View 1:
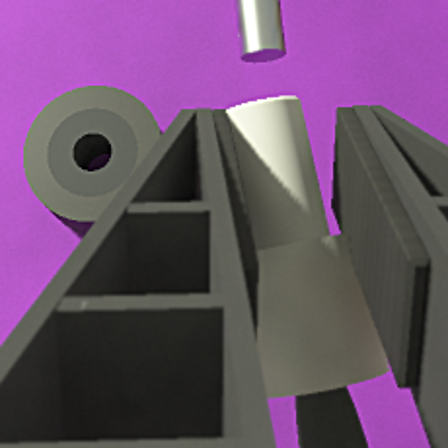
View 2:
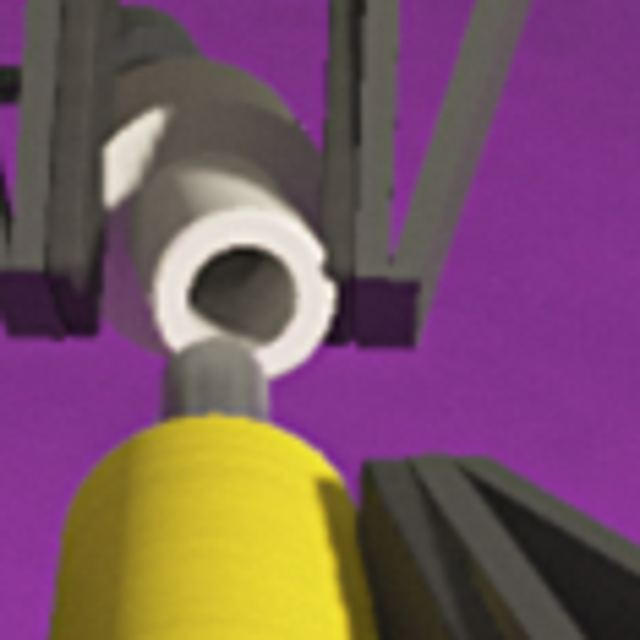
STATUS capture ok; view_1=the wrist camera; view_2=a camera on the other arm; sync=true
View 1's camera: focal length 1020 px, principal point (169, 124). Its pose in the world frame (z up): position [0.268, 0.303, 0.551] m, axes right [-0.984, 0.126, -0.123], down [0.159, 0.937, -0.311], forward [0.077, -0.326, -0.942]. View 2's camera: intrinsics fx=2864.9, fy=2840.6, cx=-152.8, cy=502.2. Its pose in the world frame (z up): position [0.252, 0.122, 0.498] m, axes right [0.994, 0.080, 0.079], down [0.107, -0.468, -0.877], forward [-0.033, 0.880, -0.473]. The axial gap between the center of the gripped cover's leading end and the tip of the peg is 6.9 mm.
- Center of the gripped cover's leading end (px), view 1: (259, 106)
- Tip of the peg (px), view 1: (263, 55)
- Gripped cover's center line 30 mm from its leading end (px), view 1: (314, 361)
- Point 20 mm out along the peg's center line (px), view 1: (281, 217)
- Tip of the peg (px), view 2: (213, 388)
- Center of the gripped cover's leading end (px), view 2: (242, 298)
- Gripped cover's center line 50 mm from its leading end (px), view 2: (159, 132)
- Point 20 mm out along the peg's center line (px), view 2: (214, 272)
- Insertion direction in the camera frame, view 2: [-0.12, 0.38, -0.92]
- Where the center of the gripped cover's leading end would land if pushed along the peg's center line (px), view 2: (243, 340)
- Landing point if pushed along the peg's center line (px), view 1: (253, 50)

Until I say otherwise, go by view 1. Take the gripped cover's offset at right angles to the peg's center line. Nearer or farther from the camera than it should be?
nearer

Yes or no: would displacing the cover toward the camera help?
No

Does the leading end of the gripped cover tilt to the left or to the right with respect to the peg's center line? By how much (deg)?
Left, 5.6 deg

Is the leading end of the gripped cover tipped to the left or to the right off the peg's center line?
Left

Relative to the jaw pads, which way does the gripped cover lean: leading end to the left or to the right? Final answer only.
Left

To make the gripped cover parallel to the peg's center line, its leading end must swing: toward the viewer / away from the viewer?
Away

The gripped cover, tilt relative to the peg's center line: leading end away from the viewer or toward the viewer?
Toward

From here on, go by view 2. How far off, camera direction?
2.6 mm too close to the camera.

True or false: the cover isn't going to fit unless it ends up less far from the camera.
False
